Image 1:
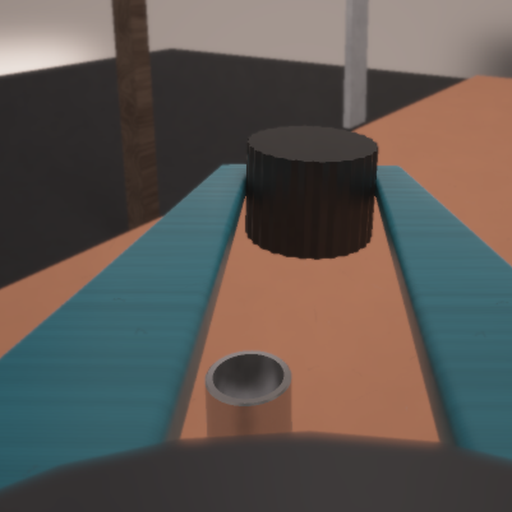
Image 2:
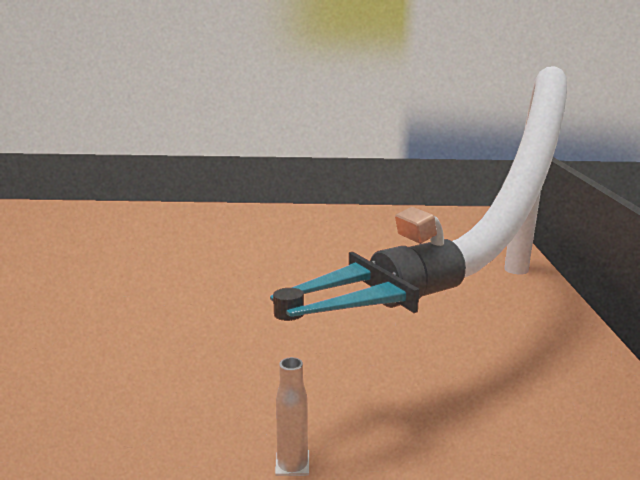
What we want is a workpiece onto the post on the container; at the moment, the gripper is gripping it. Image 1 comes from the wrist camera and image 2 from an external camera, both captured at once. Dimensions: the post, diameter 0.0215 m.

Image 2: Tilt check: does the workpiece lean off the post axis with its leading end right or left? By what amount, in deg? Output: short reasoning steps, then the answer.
Leading end at (289, 314)
20 mm back along its center line: (288, 293)
If it were straight, that would be at (288, 294)
The difference has a component of 0.5 px left
At about 1.12 px/mm, that's 0.5 / 1.12 = 0.4 mm
Its top leans asin(0.4 / 20) = 1° that way, so its leading end points right
Answer: Right, 1°
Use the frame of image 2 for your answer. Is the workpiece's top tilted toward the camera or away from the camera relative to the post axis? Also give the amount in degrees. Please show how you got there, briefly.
Leading end at (289, 314)
20 mm back along its center line: (288, 293)
If it were straight, that would be at (288, 294)
The difference has a component of 0.3 px away from the camera
At about 0.48 px/mm, that's 0.3 / 0.48 = 0.6 mm
Its top leans asin(0.6 / 20) = 2° that way, so its leading end points toward the camera
Answer: Away, 2°
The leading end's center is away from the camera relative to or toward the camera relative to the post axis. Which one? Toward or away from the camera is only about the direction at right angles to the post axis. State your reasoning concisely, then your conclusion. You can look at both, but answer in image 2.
Image 2: leading end at (289, 314), post at (291, 363)
Image 1: leading end at (308, 231), post at (248, 375)
Let g be the gap along the axis, d the offset away from image 2's camera, and s the offset to the right in image 2
s ≈ -1.4 mm
In image 2 it looks 43.7 mm out along the axis: 0.85 g + 0.53 d = 43.7
In image 1 it looks 29.0 mm out along the axis: 0.81 g - 0.33 d - 0.49 s = 29.0
Solving: g = 41.5 mm, d = 16.0 mm
Answer: Away
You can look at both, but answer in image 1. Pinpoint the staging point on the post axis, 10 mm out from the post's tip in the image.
(247, 339)
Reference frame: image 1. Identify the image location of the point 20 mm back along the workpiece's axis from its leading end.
(312, 144)
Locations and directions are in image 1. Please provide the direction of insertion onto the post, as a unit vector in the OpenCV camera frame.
[0.00, 0.97, 0.26]
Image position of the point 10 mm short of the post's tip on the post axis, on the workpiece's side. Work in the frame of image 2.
(291, 353)
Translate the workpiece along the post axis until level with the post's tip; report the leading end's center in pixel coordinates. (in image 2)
(289, 353)
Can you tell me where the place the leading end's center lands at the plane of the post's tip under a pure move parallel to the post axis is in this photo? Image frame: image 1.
(307, 392)
